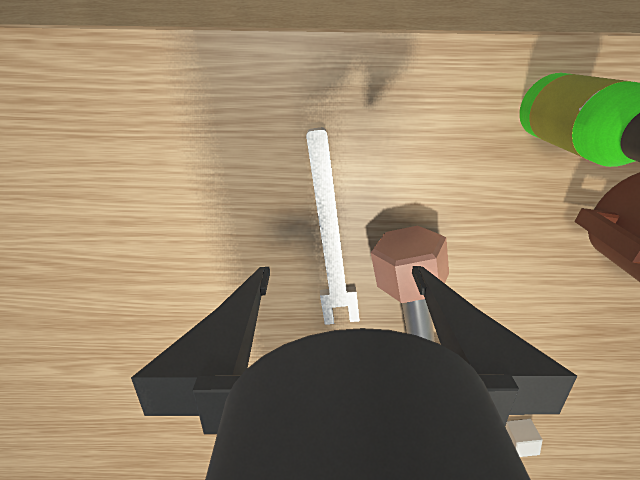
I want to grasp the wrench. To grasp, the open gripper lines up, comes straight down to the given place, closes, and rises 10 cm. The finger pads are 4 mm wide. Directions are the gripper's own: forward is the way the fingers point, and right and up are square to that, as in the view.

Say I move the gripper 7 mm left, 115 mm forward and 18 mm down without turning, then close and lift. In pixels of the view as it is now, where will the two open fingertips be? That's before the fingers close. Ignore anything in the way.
(280, 209) and (368, 209)

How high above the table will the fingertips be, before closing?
15 mm

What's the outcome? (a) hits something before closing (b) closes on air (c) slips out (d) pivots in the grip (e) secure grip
b

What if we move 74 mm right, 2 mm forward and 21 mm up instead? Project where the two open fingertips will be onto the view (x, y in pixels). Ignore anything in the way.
(424, 229) and (574, 228)

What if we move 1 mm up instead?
(269, 268) and (412, 268)

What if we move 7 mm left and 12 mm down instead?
(258, 289) and (396, 289)

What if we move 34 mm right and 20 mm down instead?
(337, 301) and (472, 301)

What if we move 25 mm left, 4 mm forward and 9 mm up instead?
(219, 249) and (362, 249)

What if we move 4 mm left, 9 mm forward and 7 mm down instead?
(266, 272) and (399, 271)

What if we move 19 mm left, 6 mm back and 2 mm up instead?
(228, 272) and (374, 271)

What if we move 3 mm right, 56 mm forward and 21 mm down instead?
(286, 249) and (393, 249)
